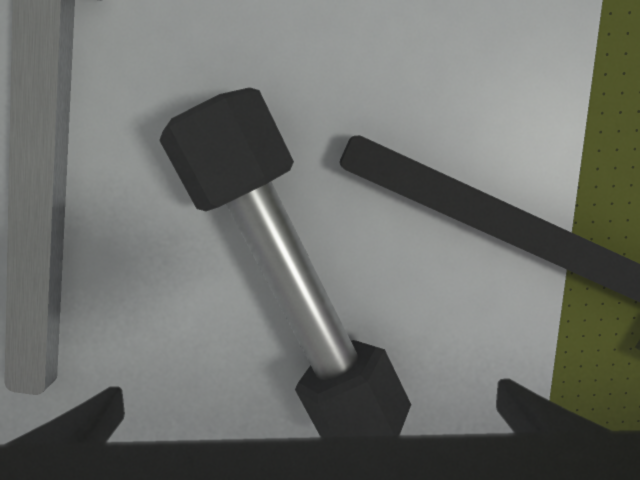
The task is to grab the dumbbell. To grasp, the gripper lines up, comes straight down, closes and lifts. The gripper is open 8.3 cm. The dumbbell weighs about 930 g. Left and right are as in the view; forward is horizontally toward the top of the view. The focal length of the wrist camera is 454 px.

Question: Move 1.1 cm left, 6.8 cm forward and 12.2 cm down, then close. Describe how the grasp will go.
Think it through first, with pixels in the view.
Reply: Open fingertips: (192, 115) and (376, 113)
Their height above the table: 2.6 cm
Way in: a finger hits the dumbbell at (180, 121).
Answer: A finger hits the dumbbell on the way in.

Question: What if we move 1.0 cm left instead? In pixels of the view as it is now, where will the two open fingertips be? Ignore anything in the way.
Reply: (79, 404) and (453, 396)

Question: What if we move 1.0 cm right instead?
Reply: (167, 401) and (539, 393)

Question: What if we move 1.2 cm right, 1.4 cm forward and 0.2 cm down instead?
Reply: (175, 336) and (550, 329)

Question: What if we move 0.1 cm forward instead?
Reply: (123, 397) and (497, 390)

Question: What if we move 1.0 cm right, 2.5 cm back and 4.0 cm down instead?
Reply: (213, 400) and (471, 394)

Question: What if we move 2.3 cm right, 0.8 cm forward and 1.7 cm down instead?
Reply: (236, 335) and (559, 330)

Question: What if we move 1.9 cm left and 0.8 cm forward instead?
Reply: (28, 367) and (411, 360)
